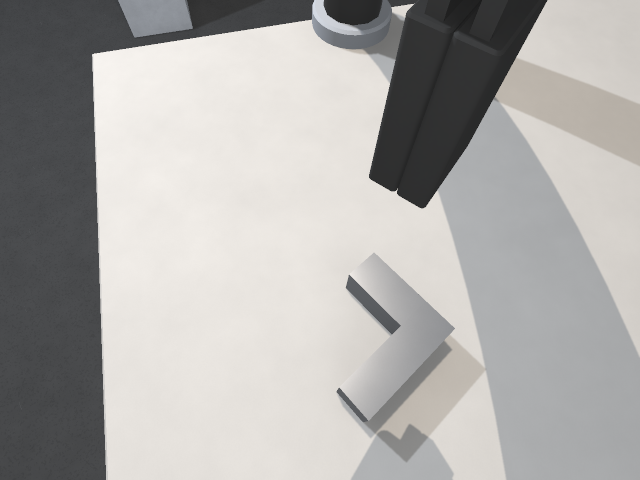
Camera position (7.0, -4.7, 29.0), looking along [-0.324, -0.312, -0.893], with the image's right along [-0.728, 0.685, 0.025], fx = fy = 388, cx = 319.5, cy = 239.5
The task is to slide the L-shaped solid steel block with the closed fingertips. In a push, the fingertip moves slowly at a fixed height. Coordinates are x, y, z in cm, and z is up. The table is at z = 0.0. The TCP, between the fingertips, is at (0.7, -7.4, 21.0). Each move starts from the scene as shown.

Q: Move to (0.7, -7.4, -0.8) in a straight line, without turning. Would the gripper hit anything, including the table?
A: Yes

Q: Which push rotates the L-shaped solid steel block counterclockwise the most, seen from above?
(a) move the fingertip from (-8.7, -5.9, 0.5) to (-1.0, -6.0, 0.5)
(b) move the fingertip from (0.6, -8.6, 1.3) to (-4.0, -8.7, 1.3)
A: (a)

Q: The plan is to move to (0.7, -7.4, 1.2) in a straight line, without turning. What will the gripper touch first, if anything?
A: Nothing
